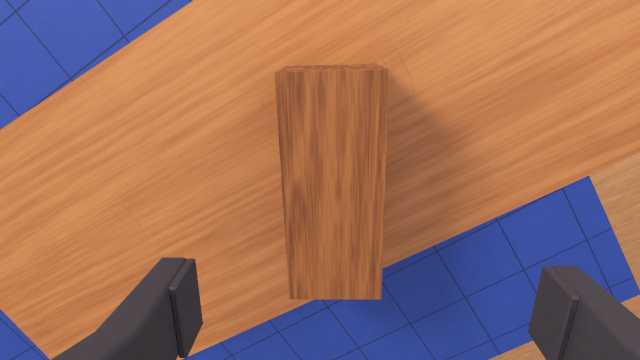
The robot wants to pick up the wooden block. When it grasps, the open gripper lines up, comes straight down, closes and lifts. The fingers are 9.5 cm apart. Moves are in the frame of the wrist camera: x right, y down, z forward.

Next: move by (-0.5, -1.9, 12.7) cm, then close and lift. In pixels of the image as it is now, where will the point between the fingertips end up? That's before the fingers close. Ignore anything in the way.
(333, 203)

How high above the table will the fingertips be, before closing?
6.5 cm

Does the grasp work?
No

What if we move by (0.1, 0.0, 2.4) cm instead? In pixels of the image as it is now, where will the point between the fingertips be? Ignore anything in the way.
(360, 275)

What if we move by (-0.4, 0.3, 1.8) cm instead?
(347, 290)

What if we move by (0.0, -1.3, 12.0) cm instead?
(341, 213)

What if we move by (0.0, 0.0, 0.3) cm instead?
(363, 292)
